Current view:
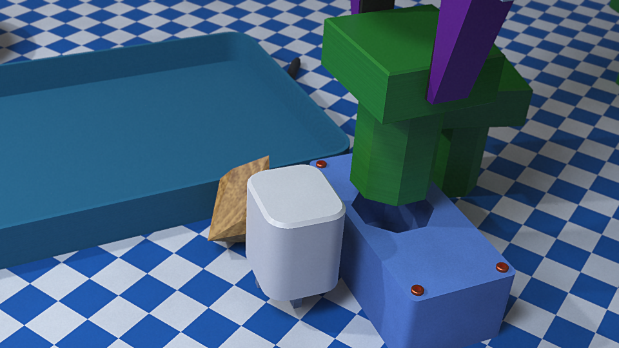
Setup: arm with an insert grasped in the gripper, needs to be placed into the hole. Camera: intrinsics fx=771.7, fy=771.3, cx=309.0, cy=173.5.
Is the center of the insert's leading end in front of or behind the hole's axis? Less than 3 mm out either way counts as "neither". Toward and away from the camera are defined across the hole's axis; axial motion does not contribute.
Behind

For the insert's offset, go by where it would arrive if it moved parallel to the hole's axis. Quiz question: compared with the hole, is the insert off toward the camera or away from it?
Away from it

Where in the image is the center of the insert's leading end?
(390, 181)

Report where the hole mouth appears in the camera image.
(392, 206)

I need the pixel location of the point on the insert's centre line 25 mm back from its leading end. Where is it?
(397, 138)

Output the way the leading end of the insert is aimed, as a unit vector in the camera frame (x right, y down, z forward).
[-0.06, 0.82, 0.57]

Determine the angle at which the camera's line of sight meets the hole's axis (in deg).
54

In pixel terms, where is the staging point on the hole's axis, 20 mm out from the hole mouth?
(397, 173)

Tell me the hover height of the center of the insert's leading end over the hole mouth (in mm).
12

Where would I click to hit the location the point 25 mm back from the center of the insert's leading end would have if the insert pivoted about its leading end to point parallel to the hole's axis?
(397, 138)

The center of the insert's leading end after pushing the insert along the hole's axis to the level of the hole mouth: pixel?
(388, 199)
